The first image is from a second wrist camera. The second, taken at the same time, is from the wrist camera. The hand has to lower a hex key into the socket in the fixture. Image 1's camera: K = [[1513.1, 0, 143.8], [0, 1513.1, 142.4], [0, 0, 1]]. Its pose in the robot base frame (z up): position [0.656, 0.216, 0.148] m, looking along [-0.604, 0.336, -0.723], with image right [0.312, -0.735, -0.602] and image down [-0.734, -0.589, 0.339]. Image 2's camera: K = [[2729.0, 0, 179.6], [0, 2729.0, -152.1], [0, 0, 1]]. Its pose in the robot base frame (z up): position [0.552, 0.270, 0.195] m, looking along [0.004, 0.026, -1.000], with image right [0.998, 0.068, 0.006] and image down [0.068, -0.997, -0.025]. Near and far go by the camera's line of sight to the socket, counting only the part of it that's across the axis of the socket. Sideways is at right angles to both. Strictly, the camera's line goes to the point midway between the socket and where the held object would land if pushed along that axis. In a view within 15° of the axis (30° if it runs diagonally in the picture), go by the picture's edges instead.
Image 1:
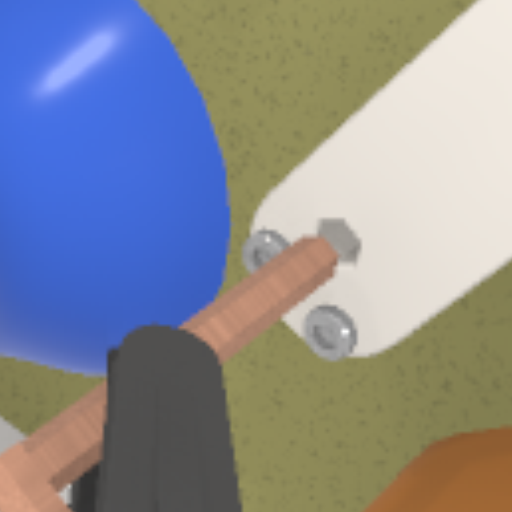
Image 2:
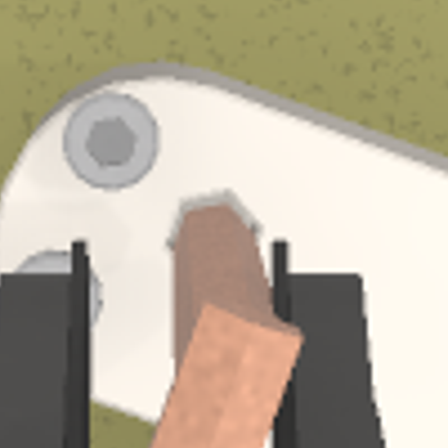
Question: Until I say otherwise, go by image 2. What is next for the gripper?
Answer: It's lined up and straight, so slide it straight in.
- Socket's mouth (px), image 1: (336, 243)
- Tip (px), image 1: (319, 255)
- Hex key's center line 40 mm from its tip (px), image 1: (82, 434)
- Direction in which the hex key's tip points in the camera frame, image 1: [0.60, -0.34, 0.72]
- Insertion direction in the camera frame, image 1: [0.60, -0.34, 0.72]
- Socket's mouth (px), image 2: (212, 237)
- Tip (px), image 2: (213, 242)
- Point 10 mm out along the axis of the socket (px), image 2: (215, 257)
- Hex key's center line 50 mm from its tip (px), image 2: (233, 376)
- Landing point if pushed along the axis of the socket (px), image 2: (212, 236)
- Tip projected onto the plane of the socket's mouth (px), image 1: (335, 243)
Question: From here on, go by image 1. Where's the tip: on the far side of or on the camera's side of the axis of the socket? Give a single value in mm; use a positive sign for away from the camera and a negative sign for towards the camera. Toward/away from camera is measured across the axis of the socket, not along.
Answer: 0.0
